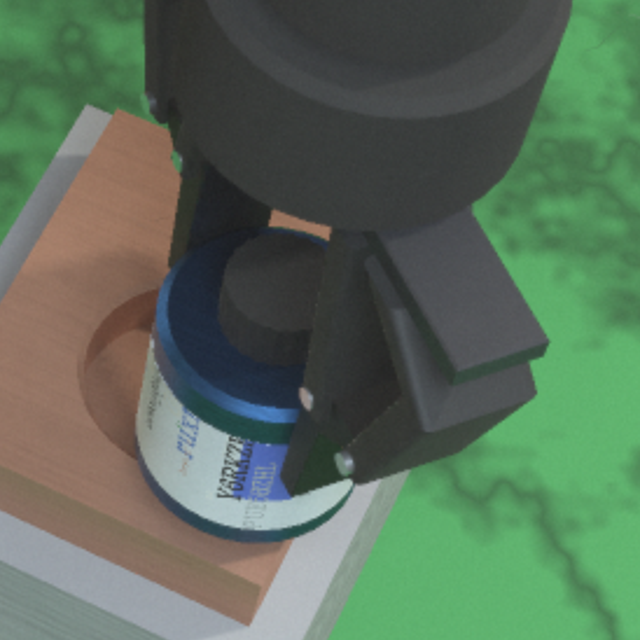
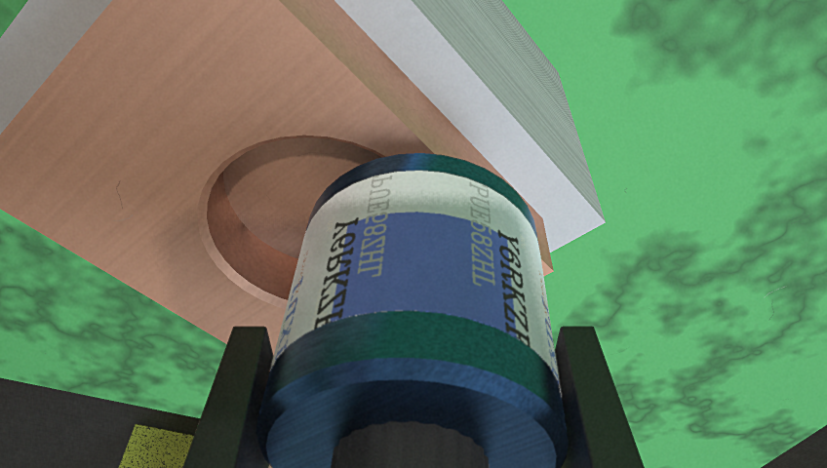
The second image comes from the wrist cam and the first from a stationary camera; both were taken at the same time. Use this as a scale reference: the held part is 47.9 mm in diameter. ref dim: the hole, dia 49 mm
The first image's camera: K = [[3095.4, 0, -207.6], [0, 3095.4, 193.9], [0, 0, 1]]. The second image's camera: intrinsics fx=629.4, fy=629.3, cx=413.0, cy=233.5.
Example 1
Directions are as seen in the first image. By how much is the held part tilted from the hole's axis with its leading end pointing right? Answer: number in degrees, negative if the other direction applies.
1
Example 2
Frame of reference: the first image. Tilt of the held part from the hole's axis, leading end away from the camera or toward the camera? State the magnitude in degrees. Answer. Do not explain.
toward, 1 degree
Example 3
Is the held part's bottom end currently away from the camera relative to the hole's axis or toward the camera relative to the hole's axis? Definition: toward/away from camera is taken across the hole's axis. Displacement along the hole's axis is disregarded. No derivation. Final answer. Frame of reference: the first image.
toward
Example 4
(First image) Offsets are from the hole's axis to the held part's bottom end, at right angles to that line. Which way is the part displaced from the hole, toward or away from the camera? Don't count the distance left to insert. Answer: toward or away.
toward
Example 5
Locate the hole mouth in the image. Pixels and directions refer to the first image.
(197, 375)
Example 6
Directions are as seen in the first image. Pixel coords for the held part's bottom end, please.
(246, 450)
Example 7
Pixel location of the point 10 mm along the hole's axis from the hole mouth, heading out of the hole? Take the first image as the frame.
(202, 350)
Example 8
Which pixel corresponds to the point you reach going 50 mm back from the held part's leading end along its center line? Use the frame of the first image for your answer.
(277, 316)
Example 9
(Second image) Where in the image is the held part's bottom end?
(421, 241)
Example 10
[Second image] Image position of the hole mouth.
(320, 237)
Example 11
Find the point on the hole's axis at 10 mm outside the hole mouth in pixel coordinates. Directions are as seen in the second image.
(314, 270)
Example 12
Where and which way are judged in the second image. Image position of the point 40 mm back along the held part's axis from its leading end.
(413, 406)
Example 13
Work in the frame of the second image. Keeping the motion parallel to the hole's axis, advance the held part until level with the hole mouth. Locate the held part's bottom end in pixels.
(421, 235)
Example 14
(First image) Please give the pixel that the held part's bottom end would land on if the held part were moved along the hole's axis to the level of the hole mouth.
(244, 455)
